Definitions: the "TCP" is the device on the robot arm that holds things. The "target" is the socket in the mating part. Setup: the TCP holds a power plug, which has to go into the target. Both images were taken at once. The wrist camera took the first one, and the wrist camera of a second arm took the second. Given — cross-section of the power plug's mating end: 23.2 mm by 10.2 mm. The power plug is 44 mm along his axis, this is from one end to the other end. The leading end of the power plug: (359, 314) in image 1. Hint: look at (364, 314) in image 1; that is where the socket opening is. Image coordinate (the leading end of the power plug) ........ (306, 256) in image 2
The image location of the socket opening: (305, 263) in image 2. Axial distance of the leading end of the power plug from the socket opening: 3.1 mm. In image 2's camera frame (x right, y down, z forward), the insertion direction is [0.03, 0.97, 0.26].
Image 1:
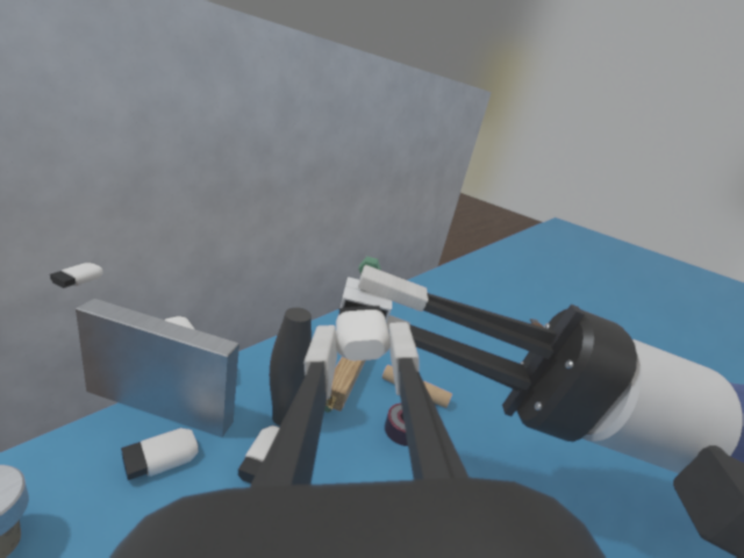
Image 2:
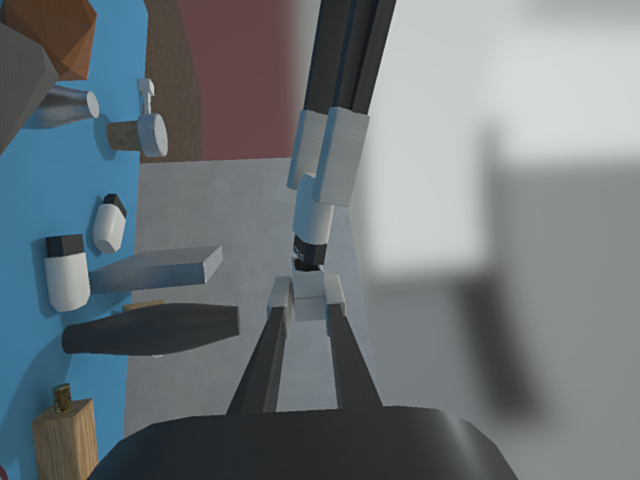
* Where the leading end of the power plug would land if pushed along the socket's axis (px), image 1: (360, 311)
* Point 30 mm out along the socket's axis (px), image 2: (303, 208)
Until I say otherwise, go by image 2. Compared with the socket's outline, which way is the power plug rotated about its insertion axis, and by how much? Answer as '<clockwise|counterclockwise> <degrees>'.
counterclockwise 17
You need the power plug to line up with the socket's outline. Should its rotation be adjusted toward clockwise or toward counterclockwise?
It should be adjusted toward clockwise.
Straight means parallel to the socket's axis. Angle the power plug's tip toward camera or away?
toward
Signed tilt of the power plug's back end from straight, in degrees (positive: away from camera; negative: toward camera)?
-4°
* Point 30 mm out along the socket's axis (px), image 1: (360, 343)
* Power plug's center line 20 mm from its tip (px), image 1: (361, 329)
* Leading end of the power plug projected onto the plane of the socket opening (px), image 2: (306, 262)
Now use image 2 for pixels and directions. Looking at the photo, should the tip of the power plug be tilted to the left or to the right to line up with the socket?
To the right.
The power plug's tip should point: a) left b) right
b
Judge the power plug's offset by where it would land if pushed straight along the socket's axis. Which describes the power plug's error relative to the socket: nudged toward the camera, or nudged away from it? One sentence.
It's nudged away from the camera.
